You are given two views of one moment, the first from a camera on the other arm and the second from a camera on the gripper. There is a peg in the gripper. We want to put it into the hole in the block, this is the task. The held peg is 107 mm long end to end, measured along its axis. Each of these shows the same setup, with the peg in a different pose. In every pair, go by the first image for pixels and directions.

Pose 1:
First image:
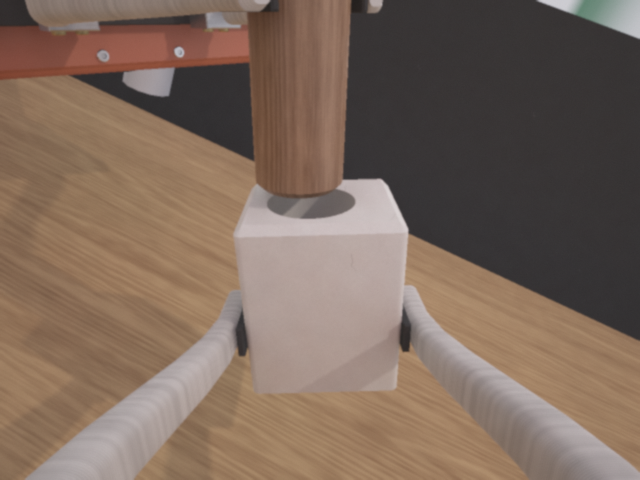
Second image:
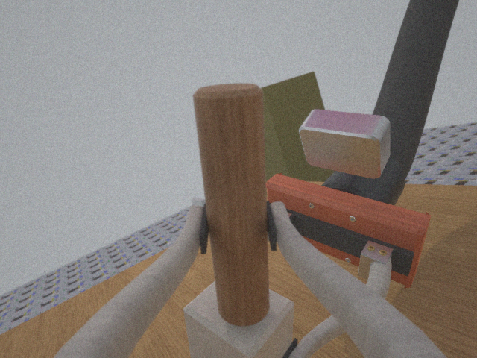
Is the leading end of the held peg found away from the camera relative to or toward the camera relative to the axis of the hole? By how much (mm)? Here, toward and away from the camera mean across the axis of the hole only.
4.9 mm away

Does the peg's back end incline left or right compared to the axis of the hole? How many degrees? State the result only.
3° right

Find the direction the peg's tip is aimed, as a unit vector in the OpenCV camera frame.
[-0.02, 0.89, 0.45]

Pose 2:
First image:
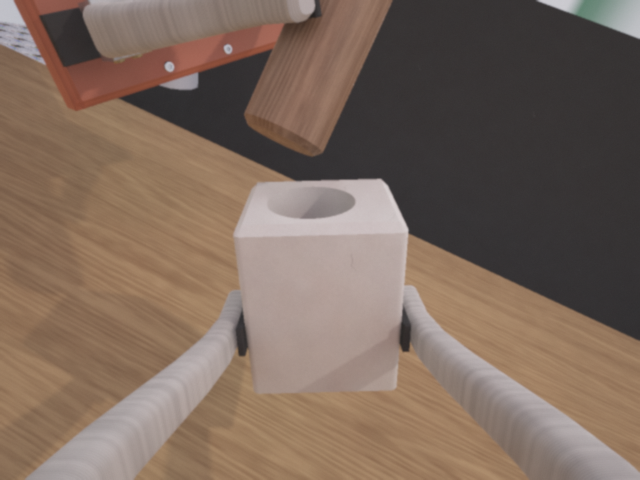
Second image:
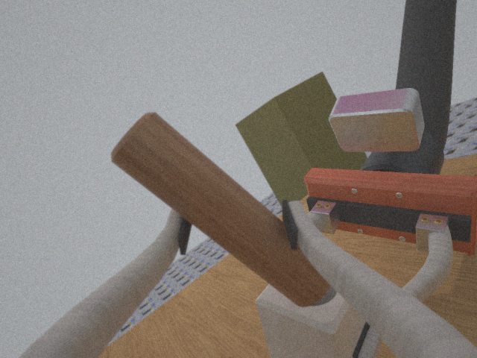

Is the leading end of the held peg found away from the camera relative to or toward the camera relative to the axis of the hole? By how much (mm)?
12.1 mm away

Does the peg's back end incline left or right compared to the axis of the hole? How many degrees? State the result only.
28° right

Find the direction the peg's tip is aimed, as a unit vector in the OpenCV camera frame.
[-0.42, 0.90, 0.07]

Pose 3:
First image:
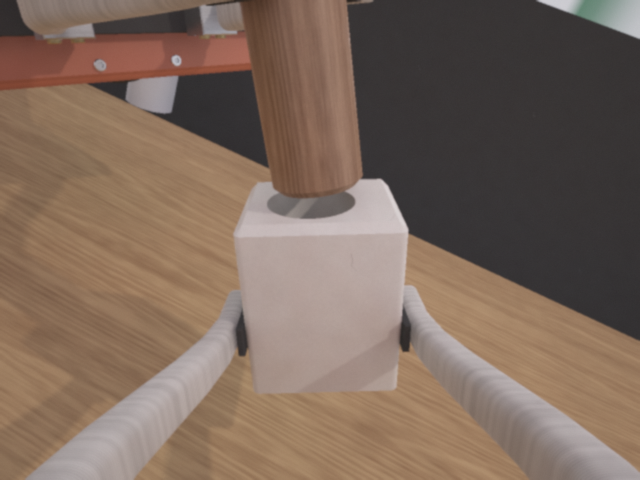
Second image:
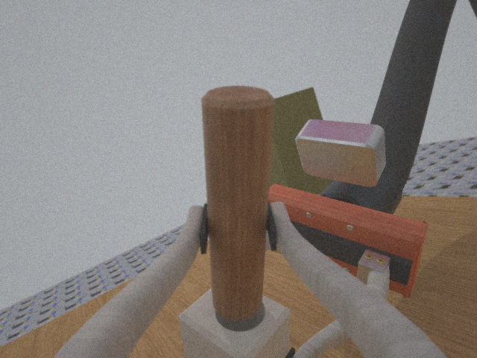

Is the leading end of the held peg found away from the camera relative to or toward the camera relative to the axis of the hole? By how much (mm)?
0.5 mm toward

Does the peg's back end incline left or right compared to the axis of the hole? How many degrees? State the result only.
6° left

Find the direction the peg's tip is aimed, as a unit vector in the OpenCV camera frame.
[0.13, 0.92, 0.38]
